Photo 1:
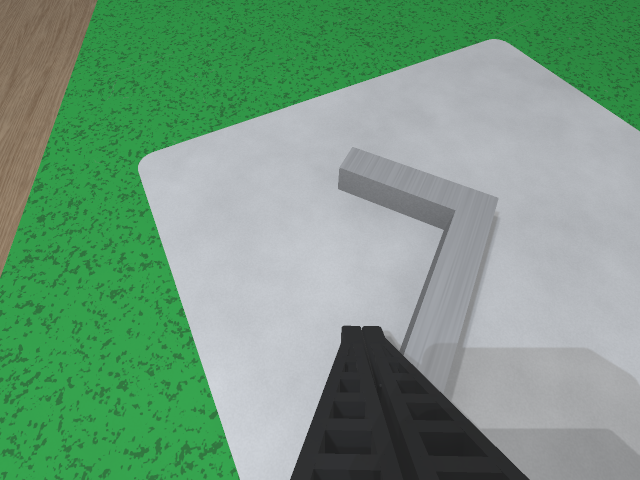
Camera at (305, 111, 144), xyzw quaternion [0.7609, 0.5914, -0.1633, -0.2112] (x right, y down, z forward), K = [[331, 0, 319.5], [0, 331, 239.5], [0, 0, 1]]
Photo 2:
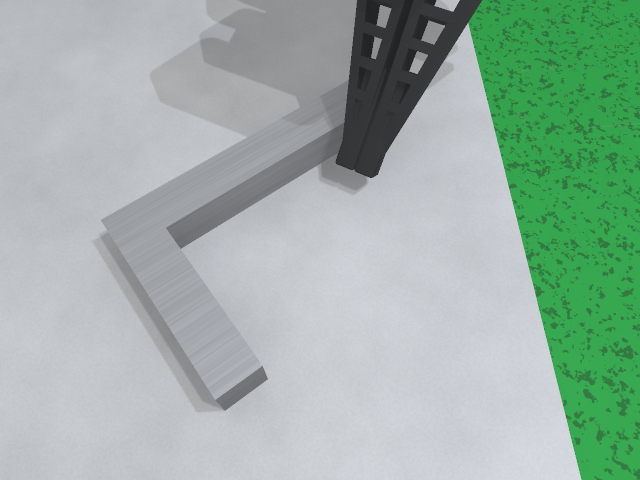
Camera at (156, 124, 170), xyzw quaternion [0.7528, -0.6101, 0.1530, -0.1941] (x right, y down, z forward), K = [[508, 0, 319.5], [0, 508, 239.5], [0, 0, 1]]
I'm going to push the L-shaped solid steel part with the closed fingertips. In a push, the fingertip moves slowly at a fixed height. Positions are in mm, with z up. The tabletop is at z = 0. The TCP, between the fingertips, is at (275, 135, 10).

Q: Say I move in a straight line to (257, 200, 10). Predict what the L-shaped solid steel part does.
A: It slides, and turns counterclockwise by about 35° (seen from above).

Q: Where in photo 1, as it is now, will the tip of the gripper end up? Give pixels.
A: (485, 262)
